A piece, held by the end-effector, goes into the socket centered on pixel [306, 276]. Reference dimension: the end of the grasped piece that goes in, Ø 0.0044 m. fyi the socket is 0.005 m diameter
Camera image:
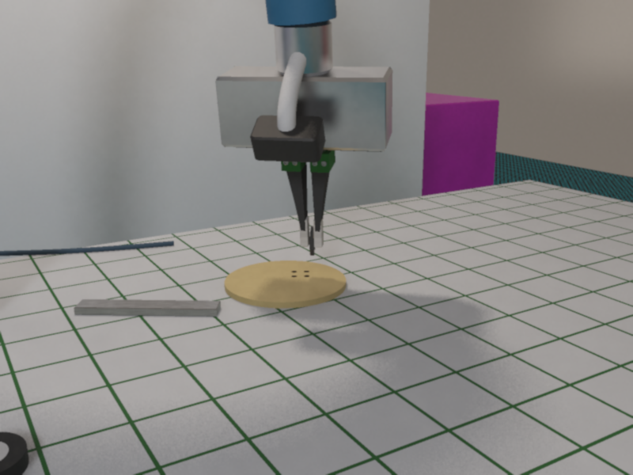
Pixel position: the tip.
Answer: (312, 255)
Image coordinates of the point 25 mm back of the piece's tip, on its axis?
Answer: (312, 229)
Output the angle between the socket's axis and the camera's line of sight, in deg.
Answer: 70°
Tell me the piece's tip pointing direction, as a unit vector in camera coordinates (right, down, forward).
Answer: [-0.01, 0.96, 0.29]
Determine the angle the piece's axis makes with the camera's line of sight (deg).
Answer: 72°
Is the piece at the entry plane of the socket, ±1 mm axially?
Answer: no
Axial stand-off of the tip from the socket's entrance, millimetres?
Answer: 22 mm
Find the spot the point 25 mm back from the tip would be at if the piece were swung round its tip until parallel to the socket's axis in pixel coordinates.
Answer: (312, 229)
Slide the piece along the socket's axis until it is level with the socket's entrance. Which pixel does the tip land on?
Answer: (312, 276)
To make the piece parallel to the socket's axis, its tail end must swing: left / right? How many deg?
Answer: left, 1°
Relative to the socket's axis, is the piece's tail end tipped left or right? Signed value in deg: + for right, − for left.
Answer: 1
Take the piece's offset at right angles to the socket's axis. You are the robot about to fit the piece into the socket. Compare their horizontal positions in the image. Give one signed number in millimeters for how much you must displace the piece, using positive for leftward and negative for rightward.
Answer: +5 mm
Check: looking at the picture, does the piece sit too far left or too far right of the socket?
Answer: Too far right
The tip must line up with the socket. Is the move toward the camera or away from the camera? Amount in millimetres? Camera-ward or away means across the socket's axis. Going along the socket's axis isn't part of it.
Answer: Hard to tell from this view: probably between 3 mm toward and 9 mm away. I'd look again from closer, or from another side.
